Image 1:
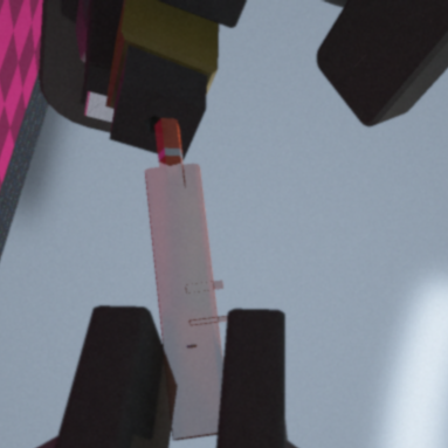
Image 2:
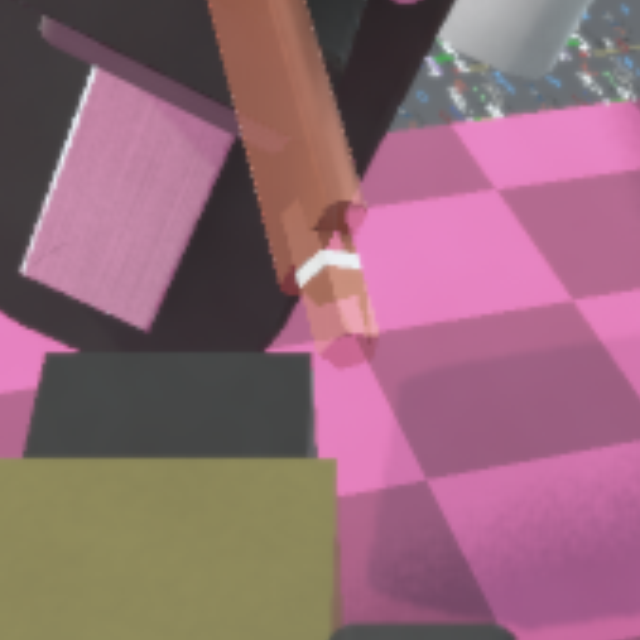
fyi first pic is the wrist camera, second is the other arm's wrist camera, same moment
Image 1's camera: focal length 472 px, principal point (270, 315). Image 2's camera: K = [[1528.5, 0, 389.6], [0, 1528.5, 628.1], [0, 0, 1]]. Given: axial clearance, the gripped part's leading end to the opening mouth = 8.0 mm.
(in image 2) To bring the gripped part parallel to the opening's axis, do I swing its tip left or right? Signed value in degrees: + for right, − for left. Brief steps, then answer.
Tip at (350, 350)
20 mm back along its center line: (282, 101)
If it were straight, that would be at (355, 153)
The difference has a component of 77.8 px left
At about 15.34 px/mm, that's 77.8 / 15.34 = 5.1 mm
Its back end leans asin(5.1 / 20) = 15° that way, so its tip points right
So: -15
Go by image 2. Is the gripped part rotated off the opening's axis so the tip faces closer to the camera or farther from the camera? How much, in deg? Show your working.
Tip at (350, 350)
20 mm back along its center line: (282, 101)
If it were straight, that would be at (355, 153)
The difference has a component of 53.8 px closer to the camera
At about 13.55 px/mm, that's 53.8 / 13.55 = 4.0 mm
Its back end leans asin(4.0 / 20) = 12° that way, so its tip points farther from the camera
So: farther, 12 deg
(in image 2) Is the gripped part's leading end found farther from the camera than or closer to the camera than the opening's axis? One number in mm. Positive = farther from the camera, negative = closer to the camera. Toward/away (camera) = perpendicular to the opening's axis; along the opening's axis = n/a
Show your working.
Image 2: tip at (350, 350), opening at (192, 449)
Image 1: tip at (167, 123), opening at (156, 125)
Let g be the gap along the axis, d the offset away from image 2's camera, and s the offset to the right in image 2
s ≈ 8.5 mm
In image 2 it looks 6.9 mm out along the axis: 0.7 g - 0.71 d + 0.05 s = 6.9
In image 1 it looks 1.7 mm across the axis (right is positive): -1.0 d + 0.06 s = 1.7
Solving: g = 8.0 mm, d = -1.2 mm
So: -1.2
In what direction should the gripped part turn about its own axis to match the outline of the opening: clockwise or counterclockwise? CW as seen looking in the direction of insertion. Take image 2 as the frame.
clockwise
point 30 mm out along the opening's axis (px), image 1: (142, 270)
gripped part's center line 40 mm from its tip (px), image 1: (195, 377)
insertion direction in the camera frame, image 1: [-0.03, -0.91, 0.42]
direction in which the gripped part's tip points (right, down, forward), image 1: [-0.13, -0.98, 0.12]
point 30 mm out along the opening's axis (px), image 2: (228, 140)
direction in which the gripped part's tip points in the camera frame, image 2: [0.23, 0.88, -0.43]
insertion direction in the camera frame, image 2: [0.00, 0.77, -0.63]
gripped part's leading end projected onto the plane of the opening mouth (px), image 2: (348, 446)
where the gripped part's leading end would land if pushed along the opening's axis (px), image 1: (170, 88)
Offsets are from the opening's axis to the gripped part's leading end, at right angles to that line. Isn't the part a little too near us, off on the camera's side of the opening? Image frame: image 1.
Yes
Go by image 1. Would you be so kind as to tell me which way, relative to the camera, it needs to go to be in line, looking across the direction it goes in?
Away from the camera
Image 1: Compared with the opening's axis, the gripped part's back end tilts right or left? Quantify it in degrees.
right, 10 deg
